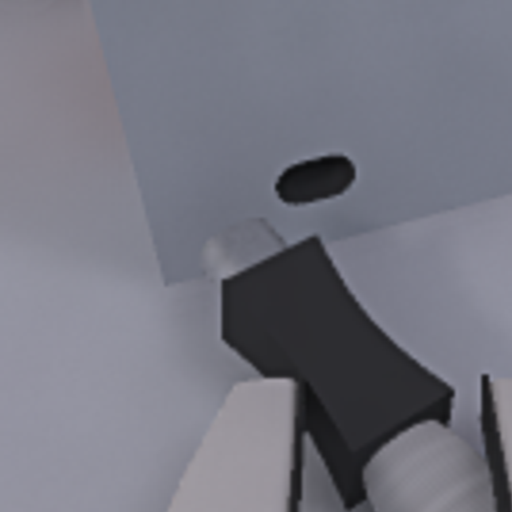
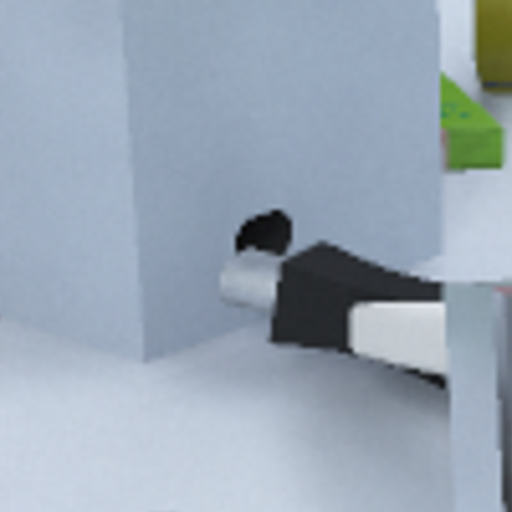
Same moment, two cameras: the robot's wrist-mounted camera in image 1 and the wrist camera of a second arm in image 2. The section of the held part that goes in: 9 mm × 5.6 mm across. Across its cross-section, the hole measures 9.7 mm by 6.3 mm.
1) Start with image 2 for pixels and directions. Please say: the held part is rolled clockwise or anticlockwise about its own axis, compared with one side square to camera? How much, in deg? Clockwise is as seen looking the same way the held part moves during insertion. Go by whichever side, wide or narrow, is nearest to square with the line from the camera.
anticlockwise, 19°

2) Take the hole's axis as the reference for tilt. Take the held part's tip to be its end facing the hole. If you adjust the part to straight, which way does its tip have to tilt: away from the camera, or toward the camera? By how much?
Away from the camera, 22 degrees

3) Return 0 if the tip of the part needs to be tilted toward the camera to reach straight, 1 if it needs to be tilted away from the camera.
1

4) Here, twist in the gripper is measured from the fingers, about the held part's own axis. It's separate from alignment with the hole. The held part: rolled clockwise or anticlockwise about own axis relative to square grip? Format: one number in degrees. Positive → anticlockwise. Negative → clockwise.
-3

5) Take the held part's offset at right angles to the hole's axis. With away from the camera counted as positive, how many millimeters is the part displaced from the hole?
-9.8 mm

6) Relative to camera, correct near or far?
Far

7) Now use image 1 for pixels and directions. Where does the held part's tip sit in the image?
(233, 242)

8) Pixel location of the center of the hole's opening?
(316, 180)

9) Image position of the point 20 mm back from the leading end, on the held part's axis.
(337, 370)

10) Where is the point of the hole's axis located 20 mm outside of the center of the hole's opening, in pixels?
(361, 300)

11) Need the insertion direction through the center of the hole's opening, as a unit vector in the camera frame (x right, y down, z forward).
[-0.26, -0.47, 0.85]

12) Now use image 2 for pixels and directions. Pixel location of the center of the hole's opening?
(263, 239)

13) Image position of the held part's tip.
(235, 275)

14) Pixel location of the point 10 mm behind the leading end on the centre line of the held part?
(316, 296)

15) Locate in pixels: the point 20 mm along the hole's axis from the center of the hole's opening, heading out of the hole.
(391, 272)

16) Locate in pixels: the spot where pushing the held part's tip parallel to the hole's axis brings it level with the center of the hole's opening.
(196, 264)

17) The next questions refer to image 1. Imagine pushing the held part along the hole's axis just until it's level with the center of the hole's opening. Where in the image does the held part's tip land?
(224, 205)

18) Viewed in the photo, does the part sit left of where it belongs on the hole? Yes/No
Yes
